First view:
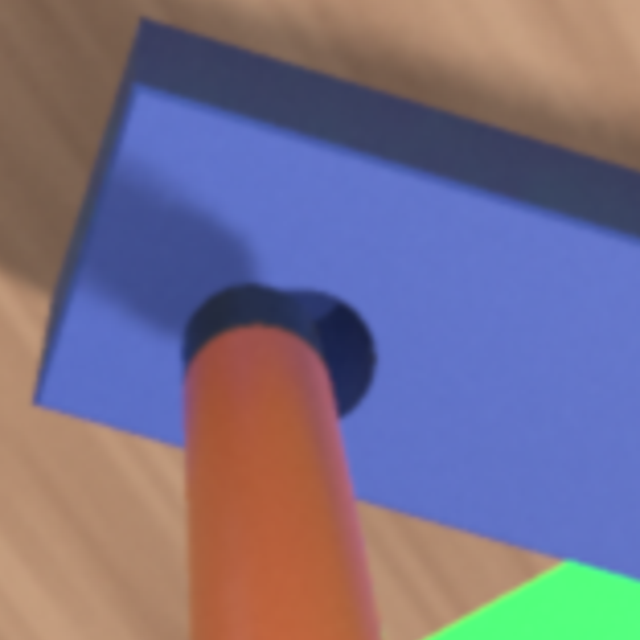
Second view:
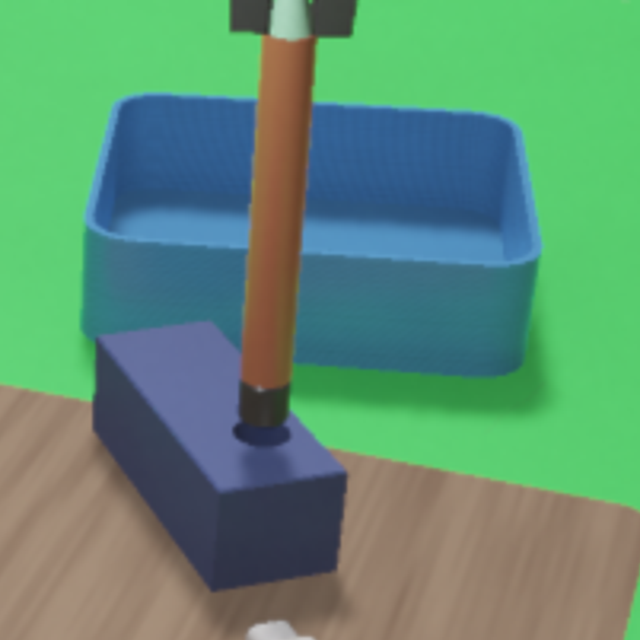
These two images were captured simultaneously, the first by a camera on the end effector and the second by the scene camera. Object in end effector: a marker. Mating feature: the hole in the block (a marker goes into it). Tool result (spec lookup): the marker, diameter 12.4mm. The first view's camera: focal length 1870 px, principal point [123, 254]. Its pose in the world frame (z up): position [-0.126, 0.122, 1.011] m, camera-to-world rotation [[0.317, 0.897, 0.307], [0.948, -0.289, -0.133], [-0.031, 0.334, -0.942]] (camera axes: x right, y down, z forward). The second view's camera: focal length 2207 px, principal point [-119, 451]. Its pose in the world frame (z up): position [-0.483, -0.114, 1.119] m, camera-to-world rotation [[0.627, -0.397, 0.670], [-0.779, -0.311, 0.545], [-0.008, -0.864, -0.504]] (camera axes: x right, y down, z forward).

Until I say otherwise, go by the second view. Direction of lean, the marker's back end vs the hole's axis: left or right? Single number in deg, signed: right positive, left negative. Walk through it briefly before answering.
Leading end at [262, 418]
50 mm back along its center line: [276, 229]
If it were straight, that would be at [280, 229]
The difference has a component of 3.9 px left
At about 4.39 px/mm, that's 3.9 / 4.39 = 0.9 mm
Its back end leans asin(0.9 / 50) = 1° that way, so its leading end points right
Final answer: -1
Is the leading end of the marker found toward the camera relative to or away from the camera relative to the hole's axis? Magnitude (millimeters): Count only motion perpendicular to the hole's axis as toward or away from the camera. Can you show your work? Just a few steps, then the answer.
The second view: leading end at [262, 418], hole at [261, 432]
The first view: leading end at [249, 344], hole at [299, 360]
Let g be the gap along the axis, d the offset away from the second view's camera, and s the offset to the right in the second view
s ≈ 0.0 mm
In the second view it looks 3.5 mm out along the axis: 0.87 g + 0.49 d = 3.5
In the first view it looks -4.2 mm across the axis (right is positive): 0.6 d - 0.8 s = -4.2
Solving: g = 8.0 mm, d = -7.0 mm
Final answer: 7.0 mm toward
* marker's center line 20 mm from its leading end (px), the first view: [261, 436]
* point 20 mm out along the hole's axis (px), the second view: [268, 361]
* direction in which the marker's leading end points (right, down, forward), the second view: [0.03, 0.87, 0.50]
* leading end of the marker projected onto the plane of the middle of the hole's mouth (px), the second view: [260, 446]
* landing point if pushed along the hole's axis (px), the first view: [247, 312]
